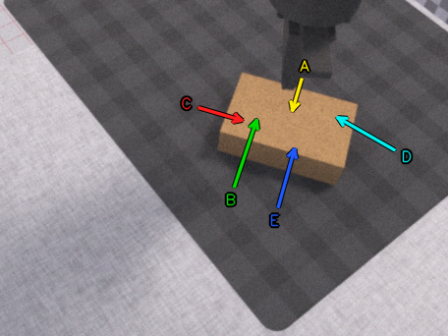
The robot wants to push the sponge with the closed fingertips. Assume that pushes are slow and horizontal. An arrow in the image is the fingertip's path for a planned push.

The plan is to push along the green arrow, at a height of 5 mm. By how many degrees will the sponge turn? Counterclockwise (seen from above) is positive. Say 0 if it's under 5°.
-33
